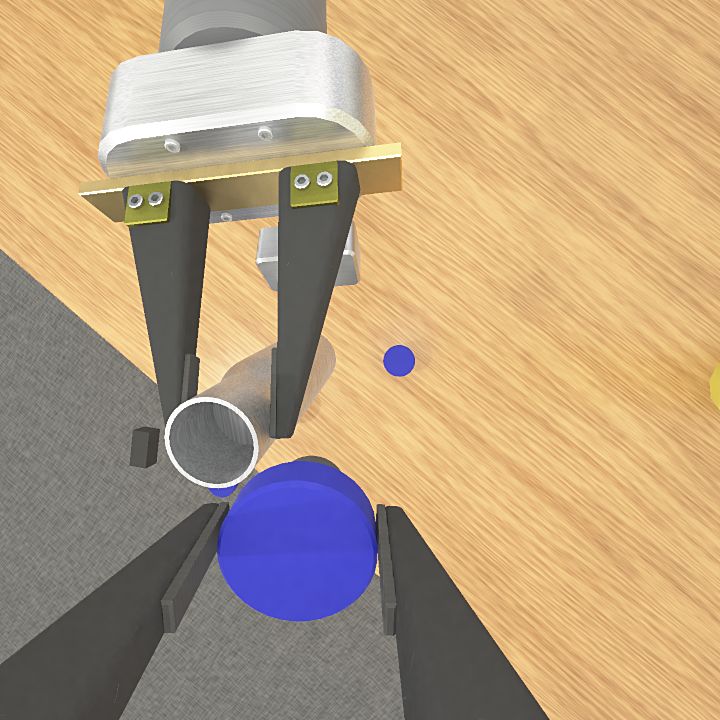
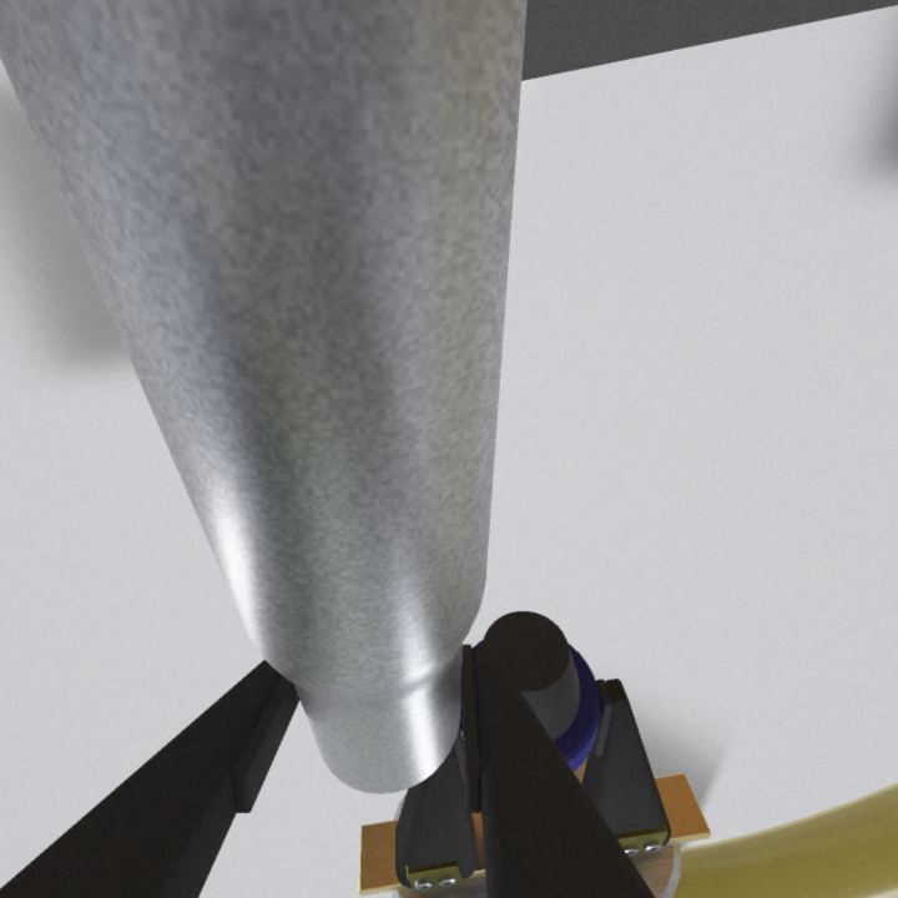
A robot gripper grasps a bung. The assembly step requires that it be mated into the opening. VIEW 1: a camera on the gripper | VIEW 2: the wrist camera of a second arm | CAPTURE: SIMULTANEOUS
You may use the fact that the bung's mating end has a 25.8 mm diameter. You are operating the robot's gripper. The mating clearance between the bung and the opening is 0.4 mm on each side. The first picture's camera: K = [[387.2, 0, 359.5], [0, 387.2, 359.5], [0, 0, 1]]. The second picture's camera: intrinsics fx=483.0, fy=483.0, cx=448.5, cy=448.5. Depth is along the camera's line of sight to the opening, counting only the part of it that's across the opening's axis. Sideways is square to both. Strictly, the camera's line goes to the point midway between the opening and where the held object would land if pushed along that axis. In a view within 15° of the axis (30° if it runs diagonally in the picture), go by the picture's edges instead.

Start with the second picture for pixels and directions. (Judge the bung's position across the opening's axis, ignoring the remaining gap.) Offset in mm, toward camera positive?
-15.7 mm

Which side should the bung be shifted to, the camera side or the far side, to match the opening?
The camera side, 15.7 mm.

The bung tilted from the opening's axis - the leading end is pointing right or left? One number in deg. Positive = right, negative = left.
-6

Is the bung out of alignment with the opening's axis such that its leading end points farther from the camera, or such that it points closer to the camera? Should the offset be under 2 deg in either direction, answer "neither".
neither

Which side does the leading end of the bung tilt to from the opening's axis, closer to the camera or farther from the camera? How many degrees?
Closer, 1 deg
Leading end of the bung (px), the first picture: (312, 486)
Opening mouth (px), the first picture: (211, 443)
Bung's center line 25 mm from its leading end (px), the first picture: (300, 542)
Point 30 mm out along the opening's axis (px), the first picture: (148, 499)
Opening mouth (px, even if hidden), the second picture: (388, 710)
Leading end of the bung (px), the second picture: (525, 648)
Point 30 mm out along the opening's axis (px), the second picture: (397, 770)
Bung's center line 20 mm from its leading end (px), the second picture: (525, 691)
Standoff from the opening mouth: 1.2 mm
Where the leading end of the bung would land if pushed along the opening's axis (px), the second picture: (525, 645)
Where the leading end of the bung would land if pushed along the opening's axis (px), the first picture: (313, 484)
